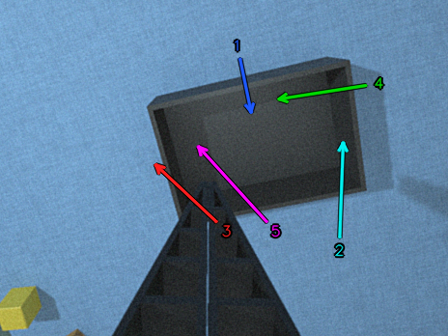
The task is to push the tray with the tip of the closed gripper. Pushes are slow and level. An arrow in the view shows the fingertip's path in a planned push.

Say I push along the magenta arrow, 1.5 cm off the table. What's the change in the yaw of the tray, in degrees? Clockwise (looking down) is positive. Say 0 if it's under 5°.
37
